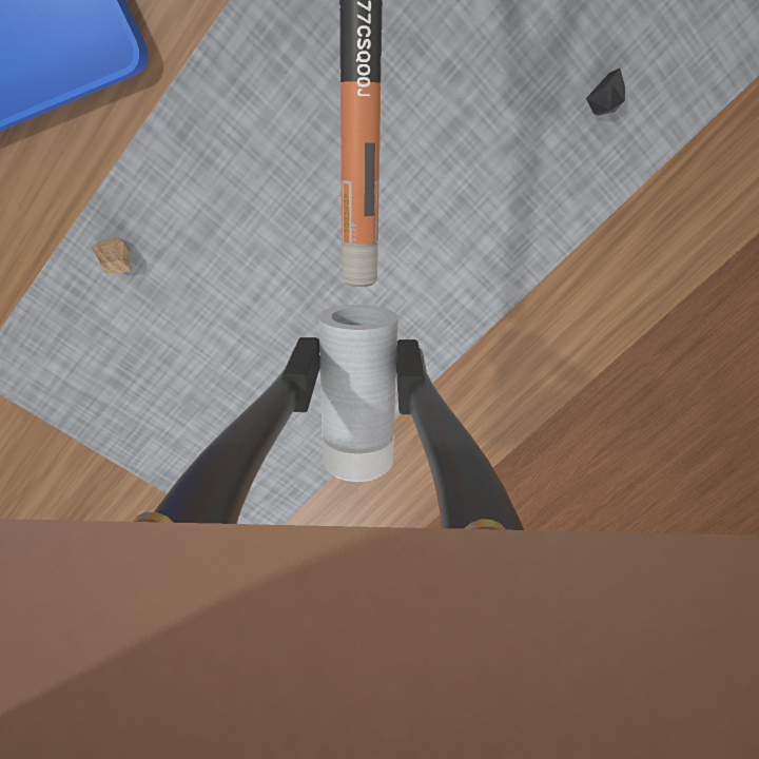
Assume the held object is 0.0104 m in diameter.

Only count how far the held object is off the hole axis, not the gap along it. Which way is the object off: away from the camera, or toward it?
away

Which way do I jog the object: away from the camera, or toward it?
toward

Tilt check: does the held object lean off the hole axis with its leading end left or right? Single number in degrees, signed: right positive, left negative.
0

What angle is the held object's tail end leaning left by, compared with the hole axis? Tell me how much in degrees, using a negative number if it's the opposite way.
0

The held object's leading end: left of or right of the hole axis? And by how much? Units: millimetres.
Right, 0.3 mm
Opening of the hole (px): (358, 316)
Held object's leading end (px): (359, 283)
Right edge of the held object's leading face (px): (373, 283)
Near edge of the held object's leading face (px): (359, 286)
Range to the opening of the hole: 15.7 cm
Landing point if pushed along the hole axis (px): (359, 299)
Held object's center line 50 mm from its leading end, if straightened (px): (360, 92)
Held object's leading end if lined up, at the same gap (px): (358, 298)
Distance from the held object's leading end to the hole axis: 15.5 mm
